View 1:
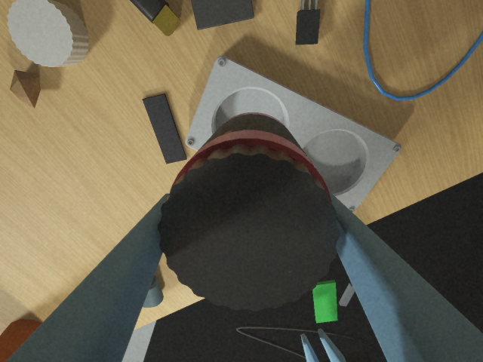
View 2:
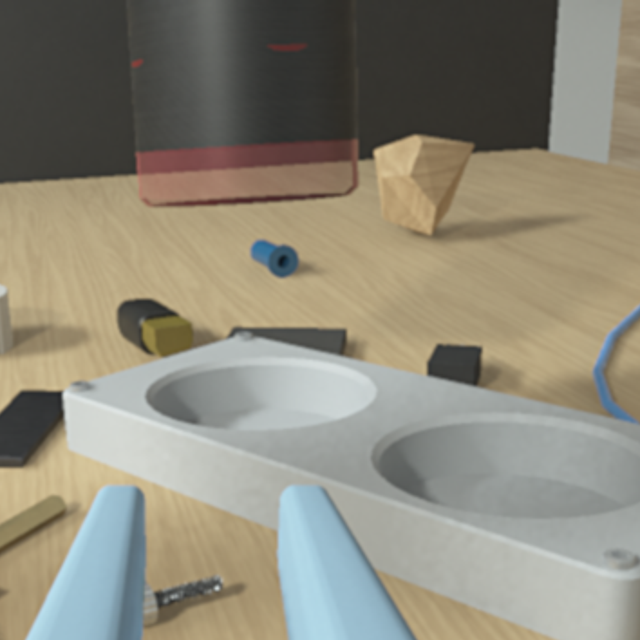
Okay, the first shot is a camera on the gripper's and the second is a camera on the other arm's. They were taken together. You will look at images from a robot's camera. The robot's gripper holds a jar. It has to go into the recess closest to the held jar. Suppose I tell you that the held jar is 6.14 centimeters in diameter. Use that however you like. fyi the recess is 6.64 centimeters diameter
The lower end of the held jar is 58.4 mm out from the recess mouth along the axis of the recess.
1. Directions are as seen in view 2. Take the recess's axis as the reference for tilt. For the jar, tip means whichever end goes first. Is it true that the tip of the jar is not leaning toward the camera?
No

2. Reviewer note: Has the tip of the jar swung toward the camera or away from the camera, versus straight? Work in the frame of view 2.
The tip has swung 6.4° toward the camera.

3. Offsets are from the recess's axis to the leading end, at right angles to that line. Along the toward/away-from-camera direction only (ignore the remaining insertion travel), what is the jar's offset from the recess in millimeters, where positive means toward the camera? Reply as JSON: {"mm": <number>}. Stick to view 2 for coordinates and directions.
{"mm": 6}

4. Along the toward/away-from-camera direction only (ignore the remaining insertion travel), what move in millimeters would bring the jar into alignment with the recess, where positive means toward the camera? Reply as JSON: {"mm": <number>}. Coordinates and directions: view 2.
{"mm": -6}

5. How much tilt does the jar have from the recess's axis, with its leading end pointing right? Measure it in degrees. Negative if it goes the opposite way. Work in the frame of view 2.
+1.2

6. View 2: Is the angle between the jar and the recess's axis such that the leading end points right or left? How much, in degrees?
Right, 1.2°
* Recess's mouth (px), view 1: [250, 127]
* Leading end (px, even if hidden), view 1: [252, 156]
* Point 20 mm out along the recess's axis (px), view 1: [251, 133]
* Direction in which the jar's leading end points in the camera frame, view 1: [0.06, -0.34, 0.94]
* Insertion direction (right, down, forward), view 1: [0.00, -0.43, 0.90]
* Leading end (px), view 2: [248, 200]
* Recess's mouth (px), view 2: [259, 390]
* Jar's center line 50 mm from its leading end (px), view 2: [240, 12]
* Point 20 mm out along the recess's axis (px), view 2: [258, 326]
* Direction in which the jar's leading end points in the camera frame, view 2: [0.06, 0.97, 0.24]
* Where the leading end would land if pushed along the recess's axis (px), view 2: [253, 396]
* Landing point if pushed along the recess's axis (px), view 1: [250, 134]
